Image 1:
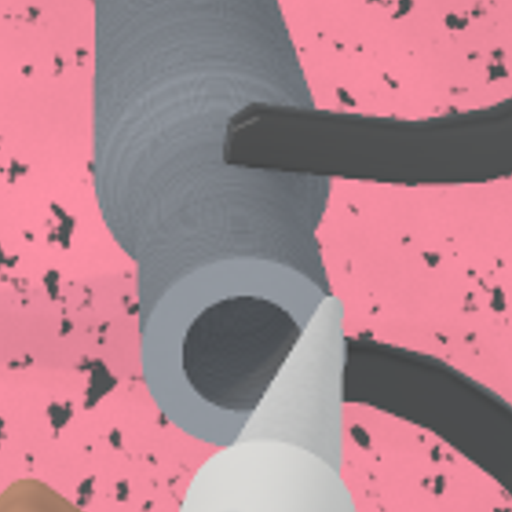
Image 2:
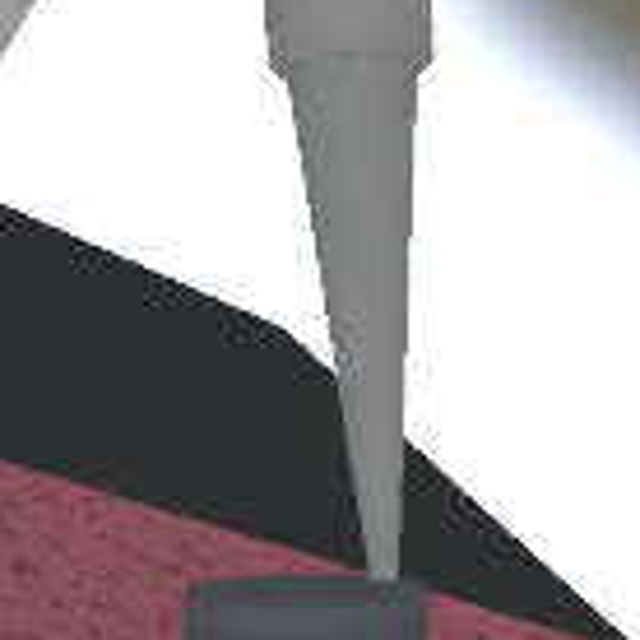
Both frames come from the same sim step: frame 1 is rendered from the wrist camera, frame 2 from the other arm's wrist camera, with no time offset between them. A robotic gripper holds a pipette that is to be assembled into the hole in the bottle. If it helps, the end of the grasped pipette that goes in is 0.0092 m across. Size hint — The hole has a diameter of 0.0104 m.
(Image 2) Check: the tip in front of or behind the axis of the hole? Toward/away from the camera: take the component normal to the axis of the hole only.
In front
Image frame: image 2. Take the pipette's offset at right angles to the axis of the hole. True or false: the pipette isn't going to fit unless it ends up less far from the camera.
False
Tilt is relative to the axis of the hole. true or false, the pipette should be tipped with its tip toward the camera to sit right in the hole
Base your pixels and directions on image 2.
false
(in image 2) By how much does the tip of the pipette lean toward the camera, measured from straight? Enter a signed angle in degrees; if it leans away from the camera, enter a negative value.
12.5°
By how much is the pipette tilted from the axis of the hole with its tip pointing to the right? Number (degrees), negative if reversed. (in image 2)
2.5
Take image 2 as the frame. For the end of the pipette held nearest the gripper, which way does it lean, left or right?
left
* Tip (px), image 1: [331, 306]
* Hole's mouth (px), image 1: [243, 354]
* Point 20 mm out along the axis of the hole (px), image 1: [261, 459]
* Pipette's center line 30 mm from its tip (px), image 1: [282, 475]
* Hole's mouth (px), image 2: [306, 589]
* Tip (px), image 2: [384, 580]
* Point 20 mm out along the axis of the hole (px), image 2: [301, 305]
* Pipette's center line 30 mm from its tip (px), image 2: [356, 147]
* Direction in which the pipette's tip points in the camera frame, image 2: [0.07, 0.99, -0.12]
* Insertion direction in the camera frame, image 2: [0.01, 1.00, 0.10]
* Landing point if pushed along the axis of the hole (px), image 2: [384, 603]
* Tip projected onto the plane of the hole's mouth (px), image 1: [329, 299]
